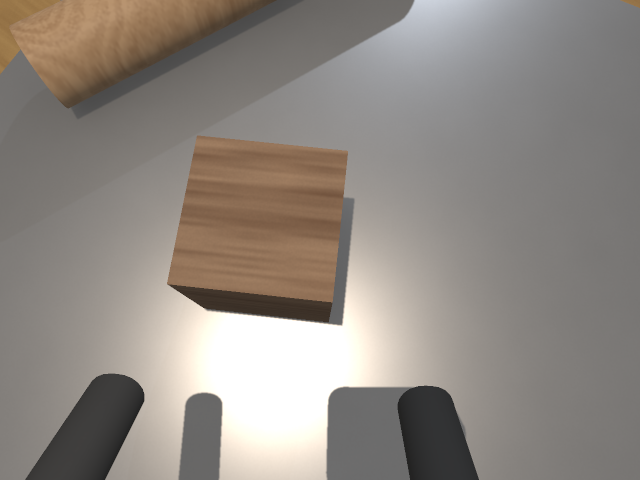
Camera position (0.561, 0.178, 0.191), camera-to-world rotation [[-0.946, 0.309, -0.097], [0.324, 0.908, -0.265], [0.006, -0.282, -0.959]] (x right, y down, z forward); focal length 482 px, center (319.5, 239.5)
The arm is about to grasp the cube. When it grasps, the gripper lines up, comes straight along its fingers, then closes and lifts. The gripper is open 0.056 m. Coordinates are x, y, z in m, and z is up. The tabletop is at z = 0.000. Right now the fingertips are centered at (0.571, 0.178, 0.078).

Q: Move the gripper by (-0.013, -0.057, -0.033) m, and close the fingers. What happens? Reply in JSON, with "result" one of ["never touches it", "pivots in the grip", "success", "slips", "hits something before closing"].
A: {"result": "success"}

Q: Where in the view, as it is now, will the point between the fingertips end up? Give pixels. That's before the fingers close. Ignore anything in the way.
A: (267, 203)
